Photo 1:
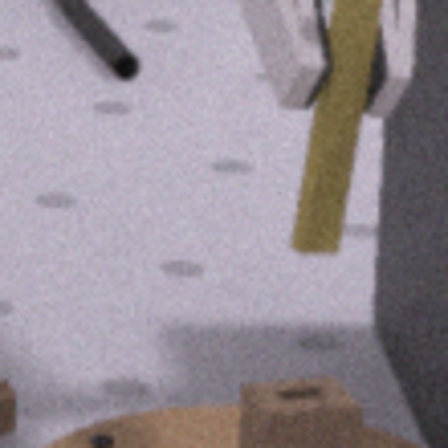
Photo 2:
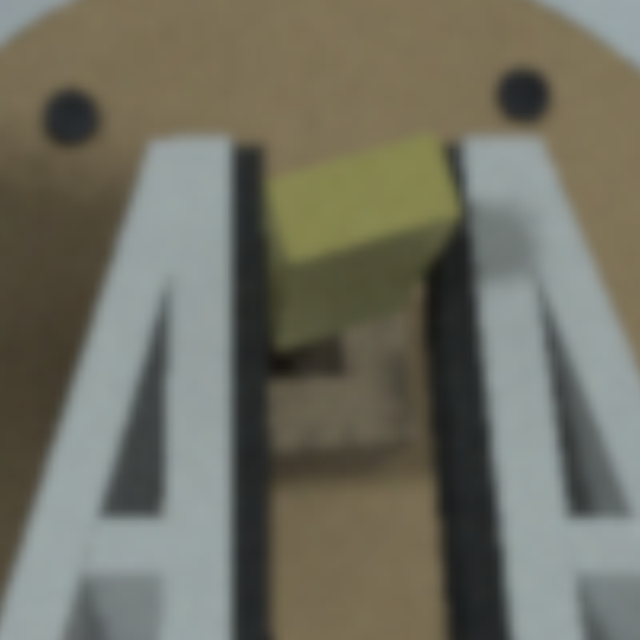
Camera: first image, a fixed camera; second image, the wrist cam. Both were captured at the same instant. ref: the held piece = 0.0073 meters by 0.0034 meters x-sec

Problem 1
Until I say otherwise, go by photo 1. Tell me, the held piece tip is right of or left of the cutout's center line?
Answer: right
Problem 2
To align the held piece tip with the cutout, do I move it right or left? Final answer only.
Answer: left
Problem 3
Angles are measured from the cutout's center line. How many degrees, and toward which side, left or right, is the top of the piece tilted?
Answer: 7 degrees, right
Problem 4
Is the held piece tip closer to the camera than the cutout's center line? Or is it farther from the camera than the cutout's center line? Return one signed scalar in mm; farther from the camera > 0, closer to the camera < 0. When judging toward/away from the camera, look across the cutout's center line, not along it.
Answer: +1.3
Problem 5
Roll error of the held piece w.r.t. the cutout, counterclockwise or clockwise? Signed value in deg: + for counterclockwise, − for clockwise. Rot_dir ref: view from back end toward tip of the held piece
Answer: +12
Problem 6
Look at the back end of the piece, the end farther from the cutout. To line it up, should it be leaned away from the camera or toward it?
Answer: Toward it
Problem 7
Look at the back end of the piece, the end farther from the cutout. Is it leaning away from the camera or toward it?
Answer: Away
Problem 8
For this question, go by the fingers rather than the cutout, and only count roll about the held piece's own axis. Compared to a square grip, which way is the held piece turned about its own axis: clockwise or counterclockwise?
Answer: counterclockwise
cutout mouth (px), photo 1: (301, 393)
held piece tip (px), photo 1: (314, 251)
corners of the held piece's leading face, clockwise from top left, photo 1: (289, 248), (326, 248), (338, 254), (301, 254)
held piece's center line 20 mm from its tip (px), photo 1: (335, 132)
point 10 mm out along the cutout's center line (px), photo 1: (304, 336)
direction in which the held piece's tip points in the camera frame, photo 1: [-0.14, 0.97, 0.19]
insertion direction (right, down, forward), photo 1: [-0.02, 0.96, 0.29]
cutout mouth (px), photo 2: (284, 348)
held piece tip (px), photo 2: (330, 303)
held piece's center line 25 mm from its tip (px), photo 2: (343, 261)
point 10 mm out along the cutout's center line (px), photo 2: (309, 325)
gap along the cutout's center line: 24.4 mm
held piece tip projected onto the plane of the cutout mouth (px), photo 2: (266, 363)
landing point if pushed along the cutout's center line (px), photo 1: (306, 390)
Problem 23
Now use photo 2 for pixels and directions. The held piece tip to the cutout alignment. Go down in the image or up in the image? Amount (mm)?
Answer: 1.0 mm up
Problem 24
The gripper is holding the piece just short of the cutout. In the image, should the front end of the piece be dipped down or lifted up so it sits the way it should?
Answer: down
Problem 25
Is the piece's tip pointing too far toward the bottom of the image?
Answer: No
